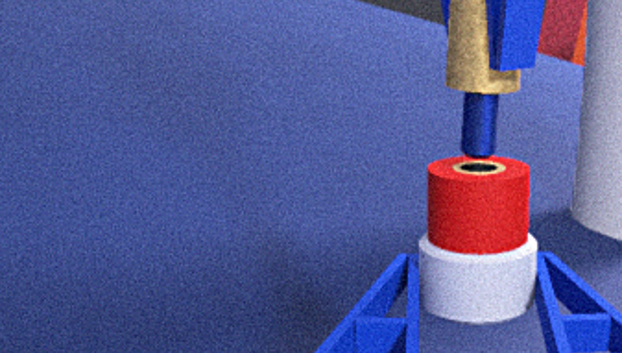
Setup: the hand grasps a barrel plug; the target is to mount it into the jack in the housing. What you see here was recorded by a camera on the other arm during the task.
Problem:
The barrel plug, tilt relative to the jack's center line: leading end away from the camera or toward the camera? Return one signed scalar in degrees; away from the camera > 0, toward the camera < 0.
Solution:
-1
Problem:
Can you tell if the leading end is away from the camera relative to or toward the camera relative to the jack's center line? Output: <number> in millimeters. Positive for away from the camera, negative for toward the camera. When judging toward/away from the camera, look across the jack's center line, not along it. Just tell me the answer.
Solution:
-5
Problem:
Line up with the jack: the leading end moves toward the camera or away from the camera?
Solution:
away
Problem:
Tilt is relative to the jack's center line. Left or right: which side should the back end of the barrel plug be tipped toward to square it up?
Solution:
Left
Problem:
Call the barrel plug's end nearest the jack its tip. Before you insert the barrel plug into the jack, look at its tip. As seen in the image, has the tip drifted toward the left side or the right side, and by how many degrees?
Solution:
The left side, 3 degrees
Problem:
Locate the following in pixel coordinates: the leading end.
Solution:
(477,156)
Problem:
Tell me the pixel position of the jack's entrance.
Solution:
(478,167)
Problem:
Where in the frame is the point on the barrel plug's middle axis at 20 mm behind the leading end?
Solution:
(485,29)
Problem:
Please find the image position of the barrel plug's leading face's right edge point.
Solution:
(489,157)
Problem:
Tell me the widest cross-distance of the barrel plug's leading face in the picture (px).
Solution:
24 px
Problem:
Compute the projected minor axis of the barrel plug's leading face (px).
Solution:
6 px
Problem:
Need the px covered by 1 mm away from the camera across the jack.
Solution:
1.5
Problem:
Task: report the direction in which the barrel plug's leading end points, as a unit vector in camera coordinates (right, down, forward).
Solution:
[-0.05, 0.99, 0.12]
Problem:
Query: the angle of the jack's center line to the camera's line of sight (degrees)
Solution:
76 deg
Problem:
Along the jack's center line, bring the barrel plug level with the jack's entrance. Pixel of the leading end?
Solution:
(477,175)
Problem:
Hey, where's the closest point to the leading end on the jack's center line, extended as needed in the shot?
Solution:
(479,149)
